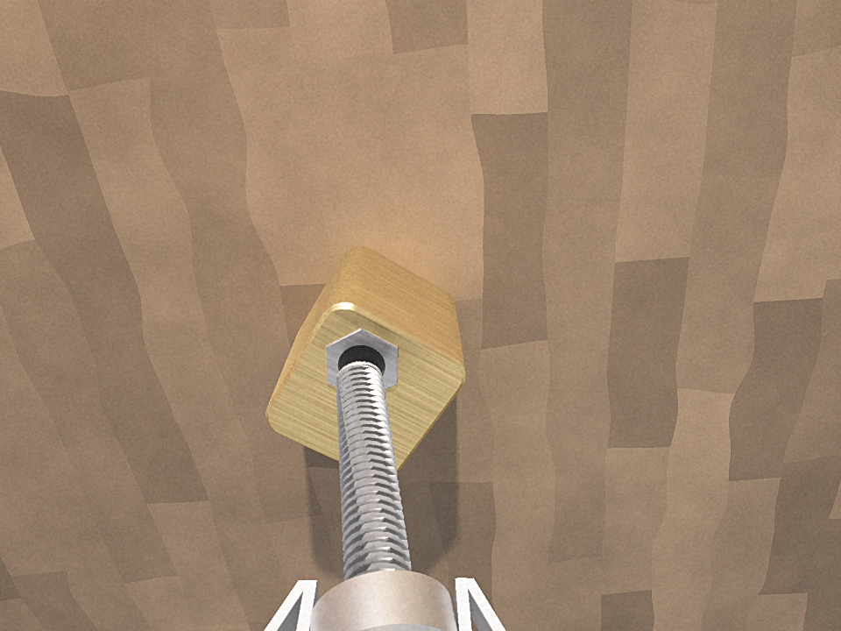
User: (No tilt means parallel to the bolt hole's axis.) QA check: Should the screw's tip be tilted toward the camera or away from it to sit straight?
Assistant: The tip should be tilted 5° away from the camera.
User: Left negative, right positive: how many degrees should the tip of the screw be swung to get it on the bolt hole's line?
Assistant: 9°
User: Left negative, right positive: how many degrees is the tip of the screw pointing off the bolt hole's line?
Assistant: -9°
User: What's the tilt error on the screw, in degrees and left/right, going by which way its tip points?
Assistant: 9° left
